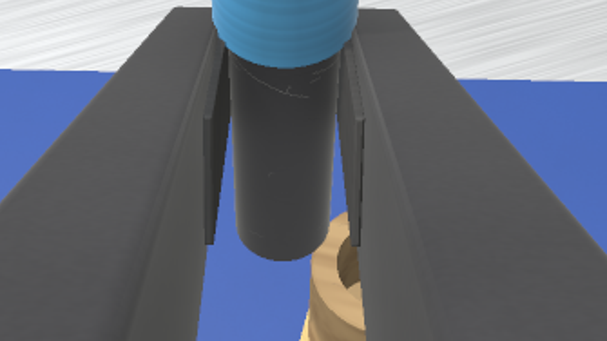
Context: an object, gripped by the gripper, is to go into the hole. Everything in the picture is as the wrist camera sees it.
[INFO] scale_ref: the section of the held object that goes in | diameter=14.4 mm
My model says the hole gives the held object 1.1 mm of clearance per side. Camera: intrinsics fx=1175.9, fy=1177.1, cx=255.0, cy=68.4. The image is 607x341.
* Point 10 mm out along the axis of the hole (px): (393, 228)
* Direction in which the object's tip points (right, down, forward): [0.01, 0.67, 0.74]
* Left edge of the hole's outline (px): (336, 260)

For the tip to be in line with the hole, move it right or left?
Right

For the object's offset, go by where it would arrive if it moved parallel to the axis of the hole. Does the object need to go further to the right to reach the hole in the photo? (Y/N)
Y
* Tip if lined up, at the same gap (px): (394, 226)
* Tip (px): (282, 221)
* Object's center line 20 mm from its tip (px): (283, 139)
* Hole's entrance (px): (389, 264)
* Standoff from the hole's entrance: 10.4 mm
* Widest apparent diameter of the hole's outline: 105 px
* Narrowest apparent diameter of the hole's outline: 88 px
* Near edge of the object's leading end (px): (278, 261)

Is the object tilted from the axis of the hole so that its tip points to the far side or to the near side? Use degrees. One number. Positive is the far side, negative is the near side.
0
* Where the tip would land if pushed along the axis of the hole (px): (282, 259)
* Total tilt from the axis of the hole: 0°
